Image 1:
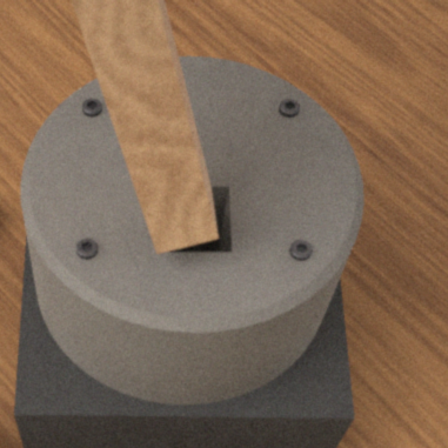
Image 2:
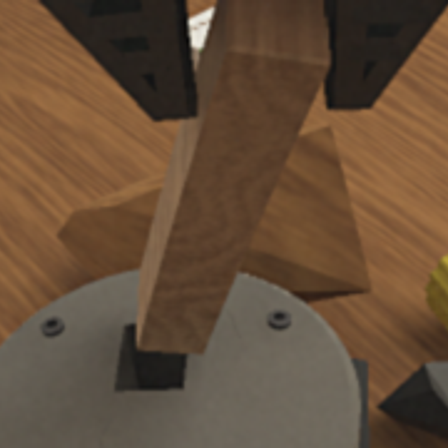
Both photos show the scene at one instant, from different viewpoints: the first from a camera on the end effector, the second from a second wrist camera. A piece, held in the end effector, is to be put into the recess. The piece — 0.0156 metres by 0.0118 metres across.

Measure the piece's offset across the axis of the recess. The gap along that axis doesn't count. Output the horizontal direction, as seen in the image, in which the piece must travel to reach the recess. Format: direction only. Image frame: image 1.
right
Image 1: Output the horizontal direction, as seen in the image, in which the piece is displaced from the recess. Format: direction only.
left
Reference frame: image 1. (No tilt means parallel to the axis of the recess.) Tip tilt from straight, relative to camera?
11° toward the camera.
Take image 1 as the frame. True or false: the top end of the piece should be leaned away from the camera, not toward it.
False
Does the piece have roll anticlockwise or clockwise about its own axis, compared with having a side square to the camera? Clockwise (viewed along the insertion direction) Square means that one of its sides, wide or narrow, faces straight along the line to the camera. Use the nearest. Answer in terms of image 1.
Clockwise
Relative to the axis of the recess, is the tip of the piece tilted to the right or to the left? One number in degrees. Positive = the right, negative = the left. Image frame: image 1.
18
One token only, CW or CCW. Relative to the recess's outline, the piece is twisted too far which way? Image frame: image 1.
CCW
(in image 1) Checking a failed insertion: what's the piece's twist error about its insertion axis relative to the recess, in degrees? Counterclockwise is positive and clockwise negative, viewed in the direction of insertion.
4°
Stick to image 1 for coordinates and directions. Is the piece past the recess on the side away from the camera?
No
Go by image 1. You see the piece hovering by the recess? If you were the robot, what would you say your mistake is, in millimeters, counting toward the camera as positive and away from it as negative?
+5.3 mm
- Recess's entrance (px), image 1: (199, 218)
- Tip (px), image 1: (185, 221)
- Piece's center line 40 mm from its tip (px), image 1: (127, 22)
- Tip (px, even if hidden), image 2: (170, 315)
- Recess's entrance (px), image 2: (153, 355)
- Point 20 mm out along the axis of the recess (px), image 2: (137, 278)
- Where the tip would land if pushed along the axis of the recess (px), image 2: (173, 335)
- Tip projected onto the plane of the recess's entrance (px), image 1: (183, 239)
